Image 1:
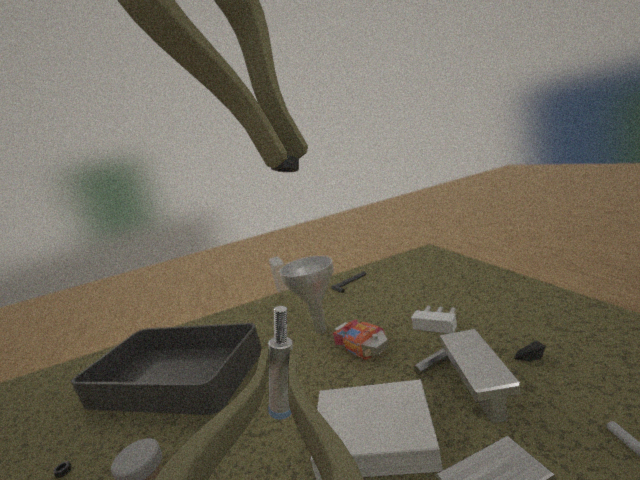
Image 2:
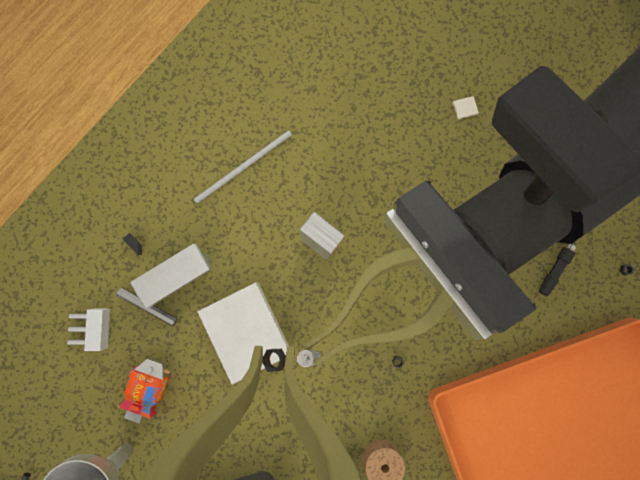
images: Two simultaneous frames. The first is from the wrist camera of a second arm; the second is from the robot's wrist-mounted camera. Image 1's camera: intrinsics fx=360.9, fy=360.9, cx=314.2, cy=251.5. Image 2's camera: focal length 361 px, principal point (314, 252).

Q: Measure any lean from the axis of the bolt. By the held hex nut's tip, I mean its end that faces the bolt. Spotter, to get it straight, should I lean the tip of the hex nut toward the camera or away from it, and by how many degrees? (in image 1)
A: Away from the camera, 12°
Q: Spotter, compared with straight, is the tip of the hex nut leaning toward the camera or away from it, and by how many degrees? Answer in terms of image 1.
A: Toward the camera, 12°
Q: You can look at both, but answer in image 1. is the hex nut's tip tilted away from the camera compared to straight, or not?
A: no
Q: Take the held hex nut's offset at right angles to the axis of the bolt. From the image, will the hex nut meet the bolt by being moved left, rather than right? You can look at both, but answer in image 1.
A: Yes
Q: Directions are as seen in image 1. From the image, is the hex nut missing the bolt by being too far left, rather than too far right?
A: No
